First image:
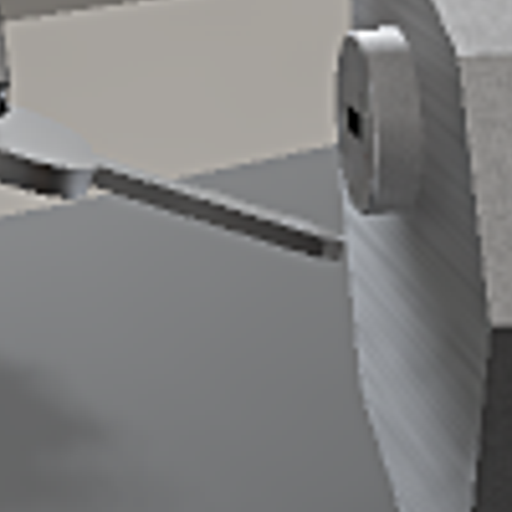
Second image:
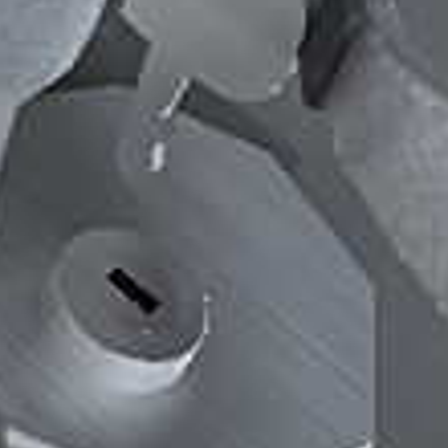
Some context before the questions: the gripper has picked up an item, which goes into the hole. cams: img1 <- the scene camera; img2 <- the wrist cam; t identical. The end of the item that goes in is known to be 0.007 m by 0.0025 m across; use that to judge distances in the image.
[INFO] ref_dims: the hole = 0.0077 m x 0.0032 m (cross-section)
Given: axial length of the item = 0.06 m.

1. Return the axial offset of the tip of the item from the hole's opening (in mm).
4.2 mm
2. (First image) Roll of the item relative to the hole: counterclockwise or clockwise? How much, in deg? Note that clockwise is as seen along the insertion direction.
clockwise, 1°
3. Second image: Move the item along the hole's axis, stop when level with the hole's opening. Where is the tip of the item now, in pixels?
(123, 199)
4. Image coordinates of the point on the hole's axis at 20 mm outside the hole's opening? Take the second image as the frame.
(193, 186)
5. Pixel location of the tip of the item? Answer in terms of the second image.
(133, 178)
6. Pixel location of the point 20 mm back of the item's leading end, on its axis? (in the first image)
(184, 198)
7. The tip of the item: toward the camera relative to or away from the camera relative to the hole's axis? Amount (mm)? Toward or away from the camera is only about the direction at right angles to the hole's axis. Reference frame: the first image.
toward, 7.4 mm
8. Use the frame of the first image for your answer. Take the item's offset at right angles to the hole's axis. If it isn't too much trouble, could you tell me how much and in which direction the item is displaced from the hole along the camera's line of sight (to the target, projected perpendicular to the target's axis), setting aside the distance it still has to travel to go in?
7.4 mm toward the camera
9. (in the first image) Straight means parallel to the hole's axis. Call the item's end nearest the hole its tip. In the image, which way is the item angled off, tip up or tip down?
Tip down
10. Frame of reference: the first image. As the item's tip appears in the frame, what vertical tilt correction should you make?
Tip tilted up
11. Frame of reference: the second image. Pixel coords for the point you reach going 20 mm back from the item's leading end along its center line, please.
(160, 103)
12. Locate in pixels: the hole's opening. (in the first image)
(354, 122)
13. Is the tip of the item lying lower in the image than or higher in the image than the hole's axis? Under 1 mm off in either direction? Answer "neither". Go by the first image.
lower
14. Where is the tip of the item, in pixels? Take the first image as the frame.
(341, 248)
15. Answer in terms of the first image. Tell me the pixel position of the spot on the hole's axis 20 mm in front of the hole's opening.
(194, 131)
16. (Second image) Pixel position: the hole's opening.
(133, 290)
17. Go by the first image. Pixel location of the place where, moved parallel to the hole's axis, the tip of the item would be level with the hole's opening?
(375, 245)
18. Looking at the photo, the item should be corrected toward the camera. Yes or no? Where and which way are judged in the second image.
Yes
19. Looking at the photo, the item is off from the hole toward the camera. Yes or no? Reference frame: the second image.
No
